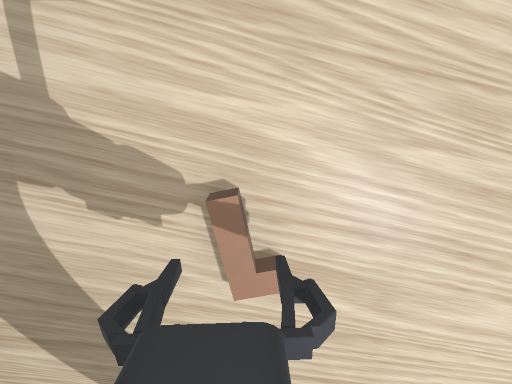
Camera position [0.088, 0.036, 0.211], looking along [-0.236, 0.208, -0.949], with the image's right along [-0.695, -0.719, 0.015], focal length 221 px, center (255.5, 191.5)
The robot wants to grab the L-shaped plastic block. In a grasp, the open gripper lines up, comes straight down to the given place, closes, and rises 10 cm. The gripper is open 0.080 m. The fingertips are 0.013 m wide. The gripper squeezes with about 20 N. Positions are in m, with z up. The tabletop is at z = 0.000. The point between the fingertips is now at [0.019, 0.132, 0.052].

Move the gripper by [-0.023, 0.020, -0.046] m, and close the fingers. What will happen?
A finger hits the L-shaped plastic block on the way in.

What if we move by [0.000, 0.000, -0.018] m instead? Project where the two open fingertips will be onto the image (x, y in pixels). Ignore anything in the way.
[187, 252] and [273, 250]

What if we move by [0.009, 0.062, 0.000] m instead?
[129, 300] and [218, 297]

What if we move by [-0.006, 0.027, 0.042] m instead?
[145, 331] and [259, 327]

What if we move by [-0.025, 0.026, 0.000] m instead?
[183, 299] and [272, 296]

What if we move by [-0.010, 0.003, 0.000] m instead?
[188, 274] and [281, 271]

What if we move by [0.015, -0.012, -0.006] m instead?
[179, 241] and [273, 238]

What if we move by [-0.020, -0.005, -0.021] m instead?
[207, 261] and [291, 258]

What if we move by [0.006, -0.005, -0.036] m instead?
[190, 235] and [271, 233]
